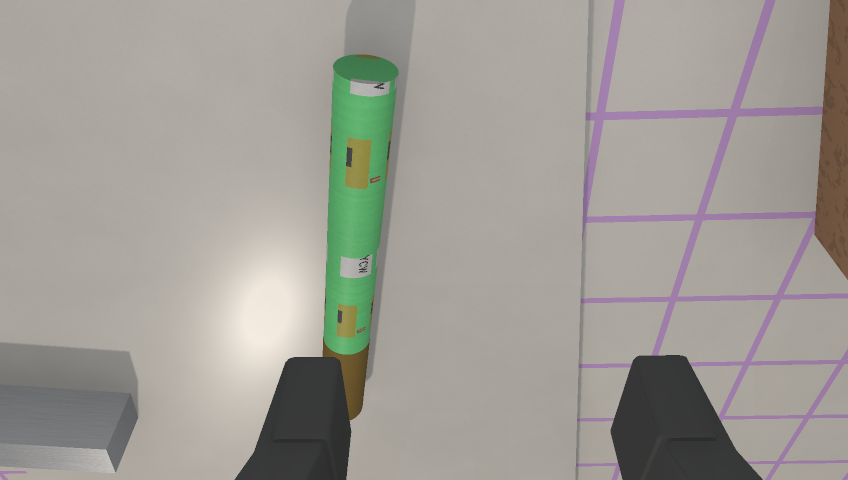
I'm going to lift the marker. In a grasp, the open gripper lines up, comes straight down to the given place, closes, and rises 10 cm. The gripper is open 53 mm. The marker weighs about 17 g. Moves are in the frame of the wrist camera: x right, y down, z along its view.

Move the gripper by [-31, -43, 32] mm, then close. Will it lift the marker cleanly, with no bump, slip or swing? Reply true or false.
false
